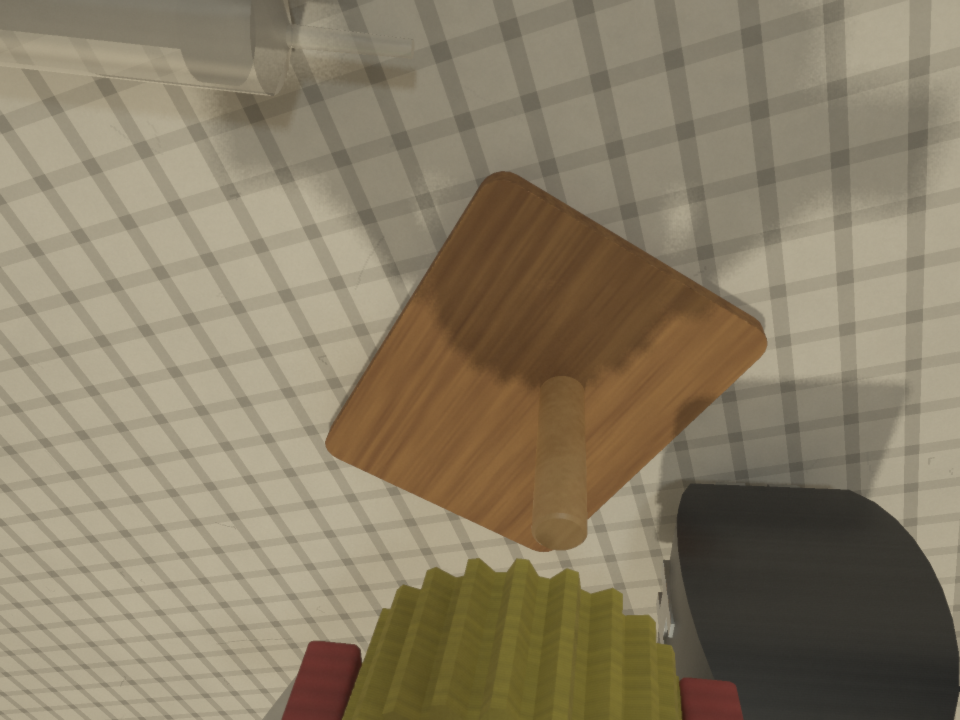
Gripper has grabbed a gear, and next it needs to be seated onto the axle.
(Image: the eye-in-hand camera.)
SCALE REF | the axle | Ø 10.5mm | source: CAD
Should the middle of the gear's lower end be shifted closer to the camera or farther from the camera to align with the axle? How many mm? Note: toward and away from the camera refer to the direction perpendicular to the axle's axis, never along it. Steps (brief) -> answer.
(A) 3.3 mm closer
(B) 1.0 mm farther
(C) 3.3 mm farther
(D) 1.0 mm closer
Leading end at (522, 666), axle at (559, 534)
Gap along the axis ≈ 24.9 mm
Pushed straight on, it lands at (529, 544)
Its miss has a component of 11.4 px farther from the camera
Scale that way ≈ 3.5 px/mm
Offset = 11.4 / 3.5 = 3.3 mm
So: A

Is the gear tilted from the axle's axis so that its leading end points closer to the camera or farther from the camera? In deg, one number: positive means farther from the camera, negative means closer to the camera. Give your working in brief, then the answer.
If it were straight, the gear would be seen about 59° from end-on
It's seen about 55° from end-on
Its tail end leans 59 - 55 = 4° closer to the camera, so its leading end points farther from the camera
So: 4

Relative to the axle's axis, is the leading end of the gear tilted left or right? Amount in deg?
4° right
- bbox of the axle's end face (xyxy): [535, 518, 583, 550]
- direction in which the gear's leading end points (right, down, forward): [0.18, -0.52, 0.84]
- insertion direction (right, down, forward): [0.10, -0.59, 0.80]
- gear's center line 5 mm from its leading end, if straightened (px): (520, 695)
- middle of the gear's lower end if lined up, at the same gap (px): (557, 657)
